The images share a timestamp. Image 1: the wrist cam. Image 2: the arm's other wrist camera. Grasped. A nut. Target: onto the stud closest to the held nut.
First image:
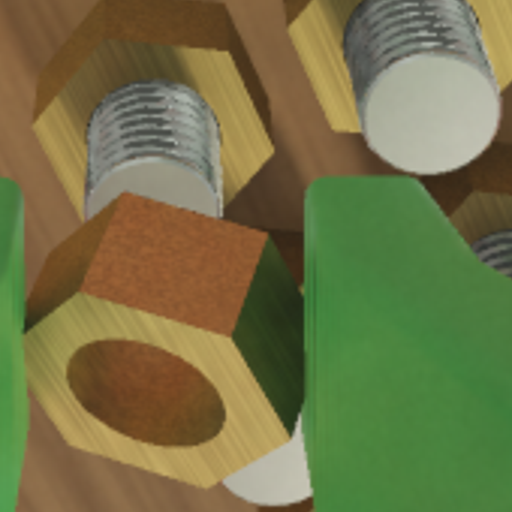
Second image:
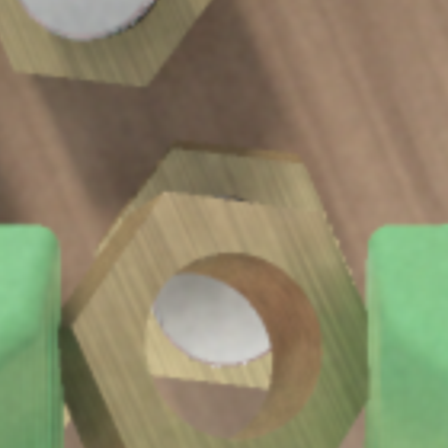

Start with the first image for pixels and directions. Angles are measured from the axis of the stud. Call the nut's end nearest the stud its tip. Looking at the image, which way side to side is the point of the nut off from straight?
Right

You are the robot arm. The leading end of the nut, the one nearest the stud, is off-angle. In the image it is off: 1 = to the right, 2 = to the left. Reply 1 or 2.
1

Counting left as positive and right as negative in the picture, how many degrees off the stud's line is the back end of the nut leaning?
18°

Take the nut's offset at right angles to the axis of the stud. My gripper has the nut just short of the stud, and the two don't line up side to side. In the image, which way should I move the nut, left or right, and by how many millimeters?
Left, 2.7 mm

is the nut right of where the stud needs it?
yes

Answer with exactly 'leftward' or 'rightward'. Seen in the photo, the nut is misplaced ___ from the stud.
rightward

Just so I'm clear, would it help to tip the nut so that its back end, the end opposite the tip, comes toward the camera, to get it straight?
Yes

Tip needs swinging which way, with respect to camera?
Away from the camera.

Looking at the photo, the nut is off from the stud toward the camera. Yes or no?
Yes
